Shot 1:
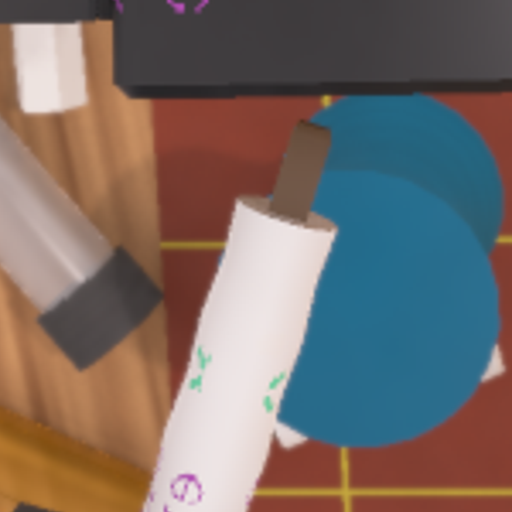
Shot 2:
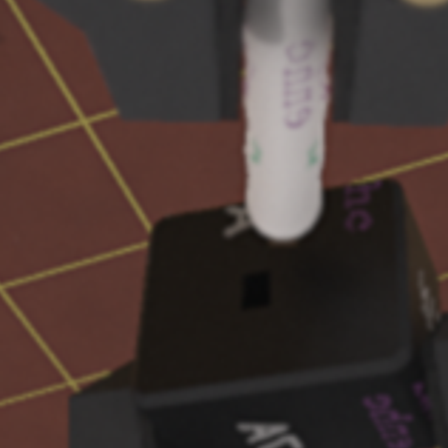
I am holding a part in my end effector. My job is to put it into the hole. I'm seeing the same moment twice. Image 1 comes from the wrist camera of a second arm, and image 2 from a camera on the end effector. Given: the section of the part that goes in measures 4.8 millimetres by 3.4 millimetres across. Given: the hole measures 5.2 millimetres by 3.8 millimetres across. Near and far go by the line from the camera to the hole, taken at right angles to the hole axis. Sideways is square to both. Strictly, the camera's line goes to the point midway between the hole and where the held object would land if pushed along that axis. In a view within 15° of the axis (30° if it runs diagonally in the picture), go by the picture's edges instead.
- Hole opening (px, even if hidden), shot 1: [369, 80]
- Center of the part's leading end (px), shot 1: [315, 125]
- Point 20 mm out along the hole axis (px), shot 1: [373, 326]
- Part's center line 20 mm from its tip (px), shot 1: [243, 354]
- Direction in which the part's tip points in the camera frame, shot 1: [0.30, -0.95, 0.07]
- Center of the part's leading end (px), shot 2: [282, 231]
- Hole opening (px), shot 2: [256, 290]
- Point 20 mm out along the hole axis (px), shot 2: [200, 198]
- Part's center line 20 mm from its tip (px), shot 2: [285, 135]
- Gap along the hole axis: 4.2 mm
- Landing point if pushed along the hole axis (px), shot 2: [292, 249]
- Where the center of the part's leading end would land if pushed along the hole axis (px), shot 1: [314, 76]
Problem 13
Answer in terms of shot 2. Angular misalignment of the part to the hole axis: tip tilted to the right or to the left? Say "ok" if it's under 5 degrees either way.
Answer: Left
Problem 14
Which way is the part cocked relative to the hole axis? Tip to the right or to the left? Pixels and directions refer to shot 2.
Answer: Left
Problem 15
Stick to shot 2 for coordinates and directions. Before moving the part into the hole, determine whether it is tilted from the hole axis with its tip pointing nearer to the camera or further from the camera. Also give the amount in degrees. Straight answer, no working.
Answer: Further, 11 degrees
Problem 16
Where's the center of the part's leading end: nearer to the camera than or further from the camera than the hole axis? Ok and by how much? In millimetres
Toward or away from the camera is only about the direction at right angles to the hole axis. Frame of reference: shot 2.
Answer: Further, 2.4 mm
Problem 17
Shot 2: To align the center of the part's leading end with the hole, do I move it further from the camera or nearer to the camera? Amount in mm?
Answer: Nearer, 2.4 mm
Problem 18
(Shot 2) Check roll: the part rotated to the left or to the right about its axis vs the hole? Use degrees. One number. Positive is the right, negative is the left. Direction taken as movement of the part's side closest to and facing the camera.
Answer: 0
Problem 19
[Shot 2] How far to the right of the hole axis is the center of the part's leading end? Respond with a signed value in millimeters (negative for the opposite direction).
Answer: 6.4
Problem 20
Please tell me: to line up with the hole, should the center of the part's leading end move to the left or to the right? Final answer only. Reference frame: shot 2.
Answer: Left
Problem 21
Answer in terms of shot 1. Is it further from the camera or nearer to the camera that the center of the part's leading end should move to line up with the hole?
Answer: Nearer
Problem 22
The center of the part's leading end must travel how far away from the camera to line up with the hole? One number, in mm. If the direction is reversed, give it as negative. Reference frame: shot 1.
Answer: -5.1
